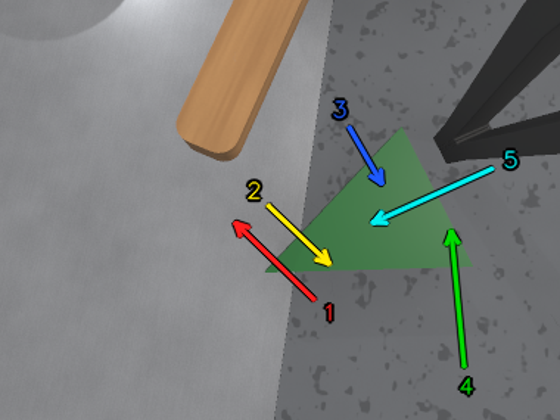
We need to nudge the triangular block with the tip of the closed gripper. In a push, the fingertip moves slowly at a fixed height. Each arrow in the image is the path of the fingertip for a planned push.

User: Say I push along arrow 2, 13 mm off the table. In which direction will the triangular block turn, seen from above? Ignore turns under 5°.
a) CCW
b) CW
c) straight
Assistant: a
